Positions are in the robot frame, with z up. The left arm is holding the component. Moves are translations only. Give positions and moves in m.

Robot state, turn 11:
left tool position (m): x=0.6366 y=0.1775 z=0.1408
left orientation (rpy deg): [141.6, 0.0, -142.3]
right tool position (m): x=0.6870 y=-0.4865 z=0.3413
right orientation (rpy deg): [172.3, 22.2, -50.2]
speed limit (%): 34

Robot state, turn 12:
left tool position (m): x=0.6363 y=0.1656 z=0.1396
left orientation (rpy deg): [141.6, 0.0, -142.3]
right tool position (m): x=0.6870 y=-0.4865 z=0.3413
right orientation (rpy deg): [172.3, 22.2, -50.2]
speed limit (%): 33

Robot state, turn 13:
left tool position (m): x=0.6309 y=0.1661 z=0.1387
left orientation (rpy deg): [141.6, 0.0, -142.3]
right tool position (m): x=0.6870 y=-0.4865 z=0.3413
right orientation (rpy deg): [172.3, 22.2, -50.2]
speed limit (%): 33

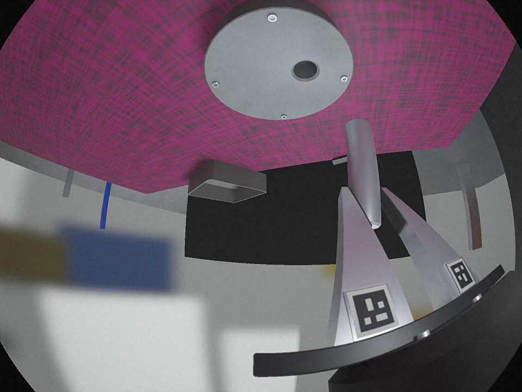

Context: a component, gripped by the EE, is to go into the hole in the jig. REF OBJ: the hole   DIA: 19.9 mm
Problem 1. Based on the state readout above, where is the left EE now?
x=0.6309 y=0.1661 z=0.1387
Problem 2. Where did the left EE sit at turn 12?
x=0.6363 y=0.1656 z=0.1396
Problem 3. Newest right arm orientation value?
[172.3, 22.2, -50.2]
